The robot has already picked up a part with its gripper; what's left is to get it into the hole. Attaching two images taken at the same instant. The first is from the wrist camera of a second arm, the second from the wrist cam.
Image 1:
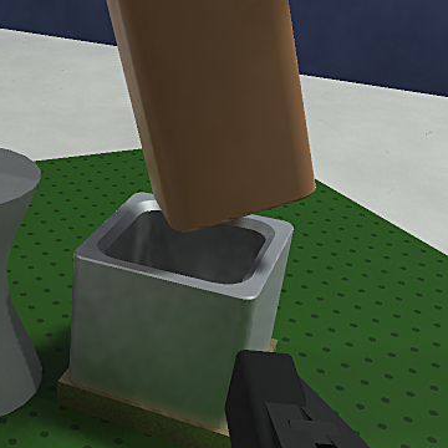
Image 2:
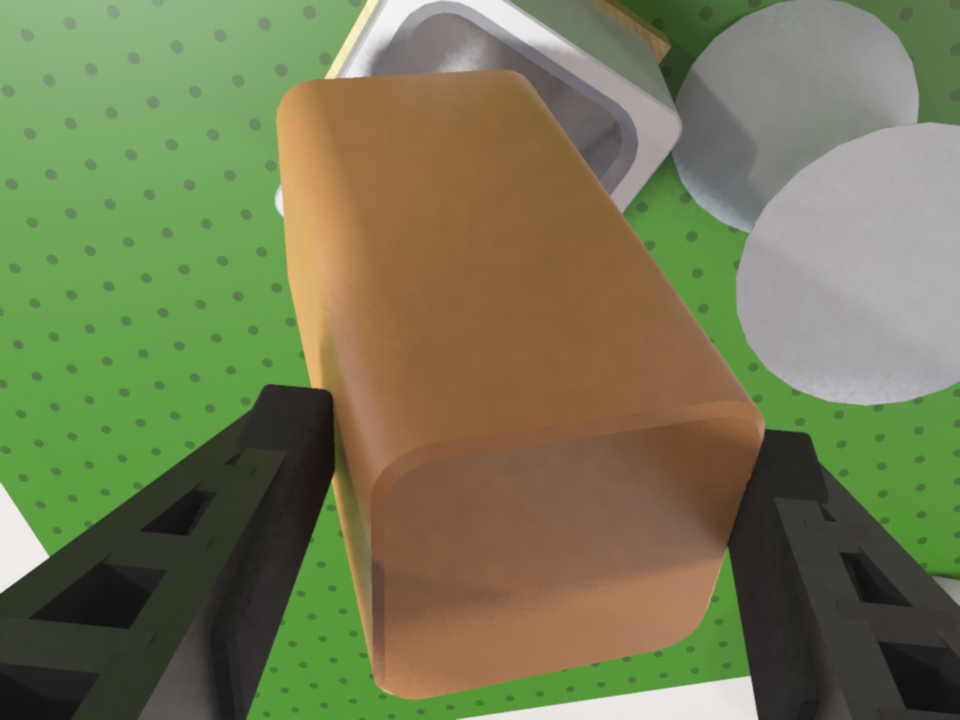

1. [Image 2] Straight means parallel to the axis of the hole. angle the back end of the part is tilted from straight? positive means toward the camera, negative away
-5°
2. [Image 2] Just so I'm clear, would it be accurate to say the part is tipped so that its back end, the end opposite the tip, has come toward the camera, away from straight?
No
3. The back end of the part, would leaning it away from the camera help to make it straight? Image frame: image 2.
No
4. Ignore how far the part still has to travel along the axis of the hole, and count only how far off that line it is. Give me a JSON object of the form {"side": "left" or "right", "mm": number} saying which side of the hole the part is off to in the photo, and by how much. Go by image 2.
{"side": "left", "mm": 8}
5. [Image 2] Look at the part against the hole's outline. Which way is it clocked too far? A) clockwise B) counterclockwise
B
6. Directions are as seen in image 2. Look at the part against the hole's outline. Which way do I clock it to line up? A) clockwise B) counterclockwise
A
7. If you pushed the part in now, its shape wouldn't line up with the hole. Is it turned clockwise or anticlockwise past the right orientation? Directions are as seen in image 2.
It's turned anticlockwise past it.
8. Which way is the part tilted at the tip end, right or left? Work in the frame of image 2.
Left
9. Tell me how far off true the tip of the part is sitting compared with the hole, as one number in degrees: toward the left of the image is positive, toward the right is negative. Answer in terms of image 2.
18°
